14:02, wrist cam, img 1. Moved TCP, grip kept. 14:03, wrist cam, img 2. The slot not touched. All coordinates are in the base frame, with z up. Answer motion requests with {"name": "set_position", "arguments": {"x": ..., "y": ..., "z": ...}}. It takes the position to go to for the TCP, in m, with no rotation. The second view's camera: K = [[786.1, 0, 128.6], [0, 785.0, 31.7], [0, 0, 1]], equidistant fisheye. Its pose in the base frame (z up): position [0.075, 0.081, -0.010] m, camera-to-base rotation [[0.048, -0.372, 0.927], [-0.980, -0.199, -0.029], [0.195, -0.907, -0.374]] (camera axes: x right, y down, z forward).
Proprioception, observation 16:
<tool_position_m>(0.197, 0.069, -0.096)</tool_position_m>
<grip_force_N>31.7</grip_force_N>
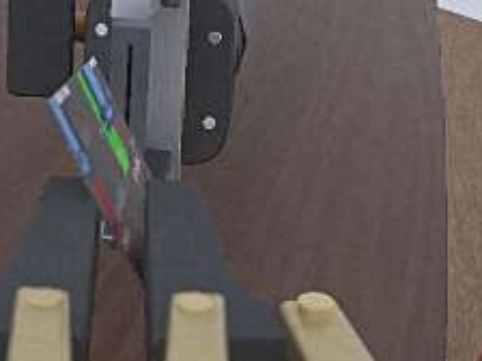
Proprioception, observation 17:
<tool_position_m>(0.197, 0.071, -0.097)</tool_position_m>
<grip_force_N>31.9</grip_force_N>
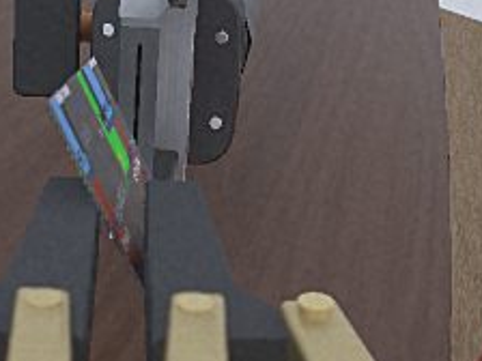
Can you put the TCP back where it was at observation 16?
{"name": "set_position", "arguments": {"x": 0.197, "y": 0.069, "z": -0.096}}
